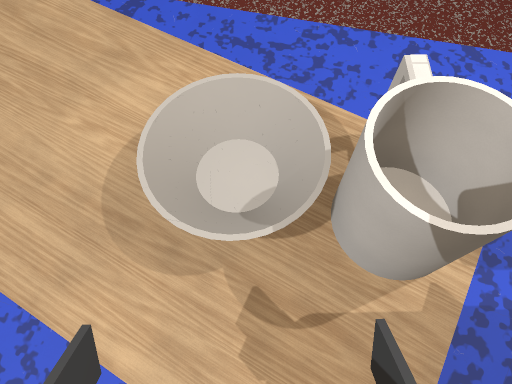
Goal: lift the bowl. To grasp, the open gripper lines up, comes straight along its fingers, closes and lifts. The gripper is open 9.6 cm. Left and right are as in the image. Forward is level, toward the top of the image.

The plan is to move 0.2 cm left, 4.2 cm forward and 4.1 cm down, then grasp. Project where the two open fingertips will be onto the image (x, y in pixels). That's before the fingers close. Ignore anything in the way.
[142, 259] and [334, 255]

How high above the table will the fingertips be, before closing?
3.7 cm

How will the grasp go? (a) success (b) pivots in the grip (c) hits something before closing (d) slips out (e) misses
e

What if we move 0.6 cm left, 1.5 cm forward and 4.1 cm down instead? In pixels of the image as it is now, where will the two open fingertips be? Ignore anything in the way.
[126, 315] and [330, 311]

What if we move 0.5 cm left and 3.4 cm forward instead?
[101, 254] and [348, 248]
